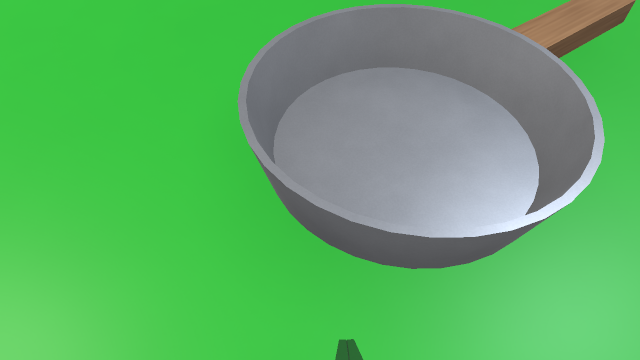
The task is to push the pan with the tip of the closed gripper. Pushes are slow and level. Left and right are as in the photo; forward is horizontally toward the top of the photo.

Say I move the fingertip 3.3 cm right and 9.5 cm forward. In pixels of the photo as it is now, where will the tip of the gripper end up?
(411, 144)

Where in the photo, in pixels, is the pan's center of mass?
(416, 125)

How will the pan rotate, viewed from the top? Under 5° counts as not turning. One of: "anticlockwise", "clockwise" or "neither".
neither

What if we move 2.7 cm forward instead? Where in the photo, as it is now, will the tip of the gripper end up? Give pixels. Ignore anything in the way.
(343, 280)

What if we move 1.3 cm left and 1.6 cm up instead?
(303, 339)
